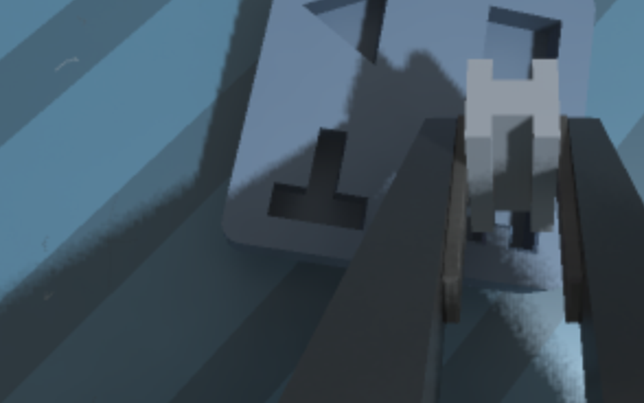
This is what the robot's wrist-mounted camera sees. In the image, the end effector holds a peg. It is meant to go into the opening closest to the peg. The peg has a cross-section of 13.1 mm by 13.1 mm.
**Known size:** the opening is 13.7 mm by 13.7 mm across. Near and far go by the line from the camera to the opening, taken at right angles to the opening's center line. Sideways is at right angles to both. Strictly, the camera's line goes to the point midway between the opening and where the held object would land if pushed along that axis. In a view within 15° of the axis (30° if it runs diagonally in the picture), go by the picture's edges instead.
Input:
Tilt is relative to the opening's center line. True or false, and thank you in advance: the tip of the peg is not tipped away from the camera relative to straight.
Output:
False

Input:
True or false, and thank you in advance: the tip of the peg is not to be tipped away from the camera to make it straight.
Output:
True

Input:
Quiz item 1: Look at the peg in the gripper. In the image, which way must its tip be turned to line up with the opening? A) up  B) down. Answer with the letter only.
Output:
A

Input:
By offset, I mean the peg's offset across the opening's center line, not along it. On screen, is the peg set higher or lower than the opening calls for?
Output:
higher

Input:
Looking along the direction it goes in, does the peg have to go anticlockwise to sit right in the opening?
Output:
No

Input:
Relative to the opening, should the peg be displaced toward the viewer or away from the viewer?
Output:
Away from the viewer

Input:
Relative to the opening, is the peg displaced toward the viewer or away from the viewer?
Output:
Toward the viewer

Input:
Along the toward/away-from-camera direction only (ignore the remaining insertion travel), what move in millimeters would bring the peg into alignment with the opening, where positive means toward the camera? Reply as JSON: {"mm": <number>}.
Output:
{"mm": -1.0}
